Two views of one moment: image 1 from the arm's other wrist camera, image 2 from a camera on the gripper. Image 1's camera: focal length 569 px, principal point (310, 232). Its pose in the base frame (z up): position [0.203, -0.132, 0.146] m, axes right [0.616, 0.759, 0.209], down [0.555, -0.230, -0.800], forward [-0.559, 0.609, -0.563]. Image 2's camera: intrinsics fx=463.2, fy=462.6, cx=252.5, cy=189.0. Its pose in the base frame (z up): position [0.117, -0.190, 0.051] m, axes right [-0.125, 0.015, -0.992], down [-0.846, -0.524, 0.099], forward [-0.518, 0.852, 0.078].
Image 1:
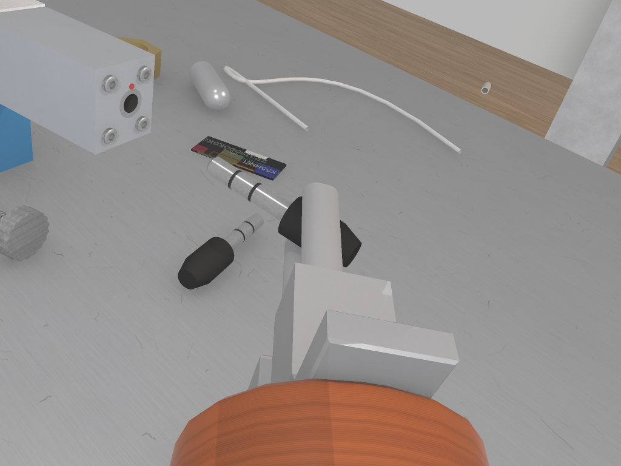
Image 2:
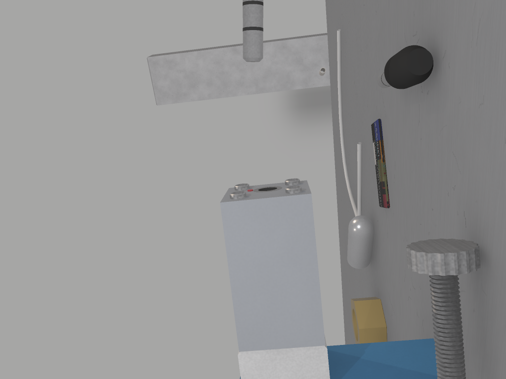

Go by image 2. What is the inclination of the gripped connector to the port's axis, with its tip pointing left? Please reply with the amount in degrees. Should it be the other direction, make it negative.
6
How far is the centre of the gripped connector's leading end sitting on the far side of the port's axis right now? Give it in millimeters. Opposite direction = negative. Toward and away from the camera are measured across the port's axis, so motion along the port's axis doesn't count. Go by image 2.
-10.9
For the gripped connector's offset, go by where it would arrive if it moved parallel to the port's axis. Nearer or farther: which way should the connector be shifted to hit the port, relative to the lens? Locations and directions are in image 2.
Farther
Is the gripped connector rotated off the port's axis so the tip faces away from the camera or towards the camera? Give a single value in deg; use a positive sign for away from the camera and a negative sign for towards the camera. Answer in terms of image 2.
1
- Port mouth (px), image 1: (130, 103)
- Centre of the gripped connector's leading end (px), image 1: (211, 164)
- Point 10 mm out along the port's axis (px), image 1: (153, 114)
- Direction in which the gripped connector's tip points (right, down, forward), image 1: [-0.82, -0.52, 0.24]
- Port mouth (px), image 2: (267, 189)
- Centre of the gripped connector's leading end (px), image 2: (252, 61)
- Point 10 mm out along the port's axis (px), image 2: (264, 161)
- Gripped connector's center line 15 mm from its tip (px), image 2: (252, 11)
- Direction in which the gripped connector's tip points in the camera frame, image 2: [0.00, 0.98, 0.19]
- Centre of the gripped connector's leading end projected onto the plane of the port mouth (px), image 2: (267, 195)
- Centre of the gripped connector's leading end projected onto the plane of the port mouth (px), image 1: (106, 112)
